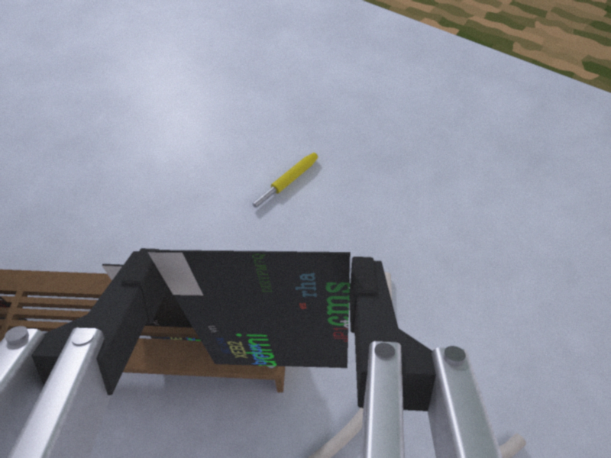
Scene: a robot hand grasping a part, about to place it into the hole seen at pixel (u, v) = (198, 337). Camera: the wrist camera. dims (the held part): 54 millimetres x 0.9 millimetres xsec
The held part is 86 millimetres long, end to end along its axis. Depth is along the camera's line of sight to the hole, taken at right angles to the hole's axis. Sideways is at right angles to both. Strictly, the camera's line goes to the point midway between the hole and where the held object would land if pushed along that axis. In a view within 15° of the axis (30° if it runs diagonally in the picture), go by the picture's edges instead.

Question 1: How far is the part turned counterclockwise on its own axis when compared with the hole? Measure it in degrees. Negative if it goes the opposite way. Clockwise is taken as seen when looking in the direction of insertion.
0
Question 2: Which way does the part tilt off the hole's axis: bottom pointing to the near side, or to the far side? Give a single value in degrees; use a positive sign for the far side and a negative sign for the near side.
-1
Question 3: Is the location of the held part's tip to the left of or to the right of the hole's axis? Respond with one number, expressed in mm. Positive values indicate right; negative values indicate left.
28.7
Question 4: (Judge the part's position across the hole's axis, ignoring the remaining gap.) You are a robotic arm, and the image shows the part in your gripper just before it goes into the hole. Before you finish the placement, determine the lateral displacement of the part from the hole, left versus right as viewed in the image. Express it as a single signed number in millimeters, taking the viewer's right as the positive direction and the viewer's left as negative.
+28.7 mm
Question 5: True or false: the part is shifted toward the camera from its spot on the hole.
True
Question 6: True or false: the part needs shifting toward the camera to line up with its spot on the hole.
False
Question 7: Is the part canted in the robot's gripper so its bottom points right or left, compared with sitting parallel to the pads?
right
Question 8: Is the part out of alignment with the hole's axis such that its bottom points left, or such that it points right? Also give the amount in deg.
right, 3°
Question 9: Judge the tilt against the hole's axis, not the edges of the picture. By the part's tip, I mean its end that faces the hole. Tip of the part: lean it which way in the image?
Left
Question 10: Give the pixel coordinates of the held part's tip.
[280, 365]
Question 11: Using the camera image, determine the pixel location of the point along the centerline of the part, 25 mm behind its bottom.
[273, 341]
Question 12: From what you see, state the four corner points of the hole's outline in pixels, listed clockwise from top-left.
[137, 331], [261, 337], [260, 343], [135, 337]
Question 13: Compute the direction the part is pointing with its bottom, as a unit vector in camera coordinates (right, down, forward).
[0.06, 0.57, 0.82]
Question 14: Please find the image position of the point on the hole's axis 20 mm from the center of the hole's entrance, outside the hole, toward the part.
[189, 318]
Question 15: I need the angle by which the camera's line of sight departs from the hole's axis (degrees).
26°
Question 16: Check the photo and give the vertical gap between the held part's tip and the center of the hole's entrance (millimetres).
11.5 mm
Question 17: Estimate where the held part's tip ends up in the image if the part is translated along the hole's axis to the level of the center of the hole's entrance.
[282, 374]
